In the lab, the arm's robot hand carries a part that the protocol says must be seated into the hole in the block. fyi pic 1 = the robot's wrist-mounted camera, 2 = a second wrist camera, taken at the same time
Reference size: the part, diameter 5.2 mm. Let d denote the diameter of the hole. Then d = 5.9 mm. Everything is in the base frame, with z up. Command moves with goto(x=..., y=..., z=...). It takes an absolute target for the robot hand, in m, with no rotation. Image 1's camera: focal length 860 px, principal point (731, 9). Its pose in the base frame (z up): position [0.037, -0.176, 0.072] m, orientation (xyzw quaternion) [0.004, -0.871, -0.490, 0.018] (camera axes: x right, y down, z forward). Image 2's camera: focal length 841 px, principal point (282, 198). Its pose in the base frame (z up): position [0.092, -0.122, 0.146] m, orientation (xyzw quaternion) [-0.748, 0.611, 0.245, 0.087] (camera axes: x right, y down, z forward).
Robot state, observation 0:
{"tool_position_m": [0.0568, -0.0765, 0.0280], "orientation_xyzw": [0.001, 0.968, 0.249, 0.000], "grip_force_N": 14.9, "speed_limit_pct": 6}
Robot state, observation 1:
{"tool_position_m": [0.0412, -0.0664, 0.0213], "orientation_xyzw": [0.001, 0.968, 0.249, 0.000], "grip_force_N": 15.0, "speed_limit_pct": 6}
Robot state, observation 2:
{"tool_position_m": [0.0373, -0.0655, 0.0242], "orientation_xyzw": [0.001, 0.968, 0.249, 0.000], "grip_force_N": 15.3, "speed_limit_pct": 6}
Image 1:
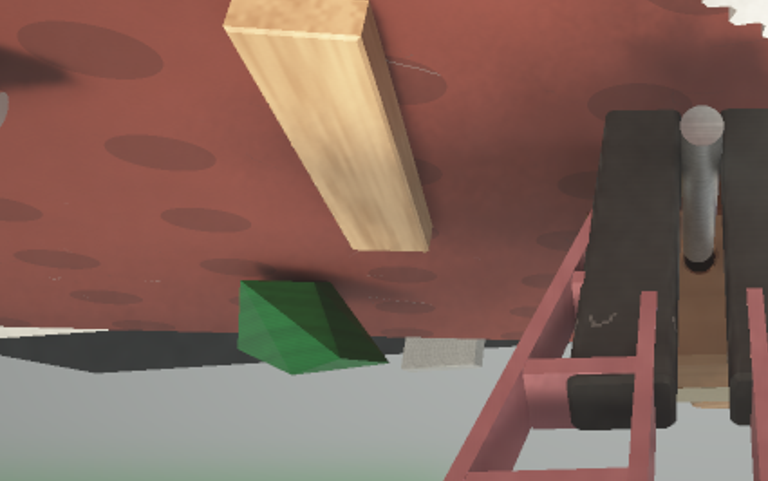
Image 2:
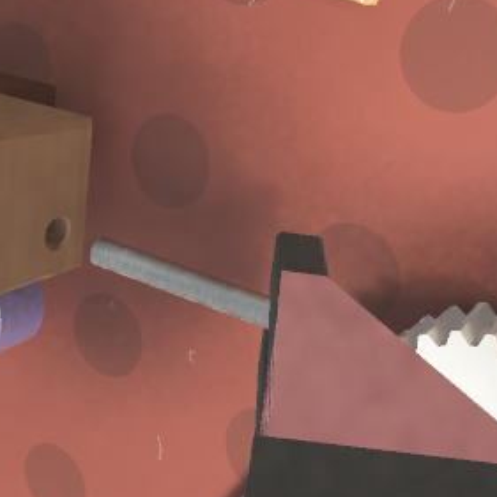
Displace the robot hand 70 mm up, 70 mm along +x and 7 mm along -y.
goto(x=0.1073, y=-0.0725, z=0.0942)
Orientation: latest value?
[0.001, 0.968, 0.249, 0.000]
